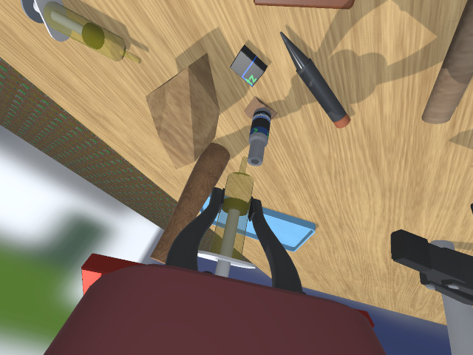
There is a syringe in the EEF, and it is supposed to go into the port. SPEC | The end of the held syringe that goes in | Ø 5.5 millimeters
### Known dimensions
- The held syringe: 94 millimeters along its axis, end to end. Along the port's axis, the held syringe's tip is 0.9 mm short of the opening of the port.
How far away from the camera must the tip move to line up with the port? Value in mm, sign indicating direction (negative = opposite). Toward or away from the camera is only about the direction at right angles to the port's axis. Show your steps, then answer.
Tip at x=245, y=158, port at x=254, y=161
Gap along the axis ≈ 0.9 mm
Pushed straight in, it lands at x=245, y=157
Its miss has a component of 2.8 px towards the camera
Scale that way ≈ 0.7 px/mm
Offset = 2.8 / 0.7 = 4.0 mm
Answer: 4.0
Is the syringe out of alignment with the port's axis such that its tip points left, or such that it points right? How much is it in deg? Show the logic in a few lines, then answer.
Tip at x=245, y=158
50 mm back along its center line: x=233, y=216
If it were straight, that would be at x=233, y=216
The difference has a component of 0.4 px left
At about 1.45 px/mm, that's 0.4 / 1.45 = 0.3 mm
Its rear end leans asin(0.3 / 50) = 0° that way
Answer: 0°
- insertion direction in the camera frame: [0.18, -0.85, 0.49]
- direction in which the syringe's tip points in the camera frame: [0.18, -0.85, 0.49]
